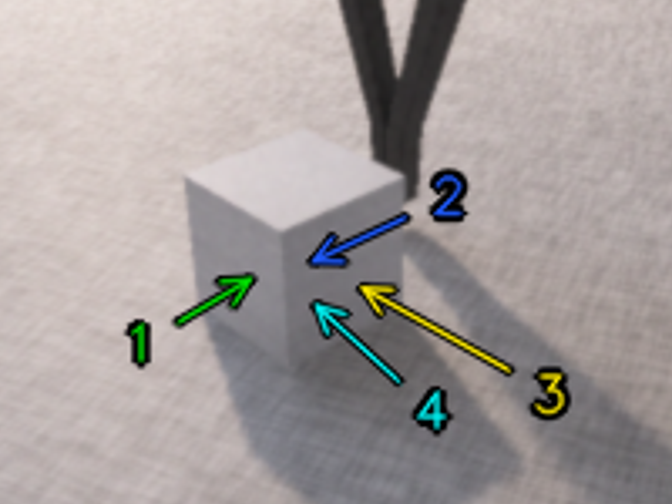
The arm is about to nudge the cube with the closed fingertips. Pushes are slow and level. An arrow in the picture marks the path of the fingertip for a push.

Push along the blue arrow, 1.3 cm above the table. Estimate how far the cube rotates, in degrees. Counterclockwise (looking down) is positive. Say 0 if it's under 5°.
0

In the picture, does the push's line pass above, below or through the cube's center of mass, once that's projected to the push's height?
Through it

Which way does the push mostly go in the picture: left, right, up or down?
left

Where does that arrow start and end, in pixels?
From (405, 217) to (313, 260)
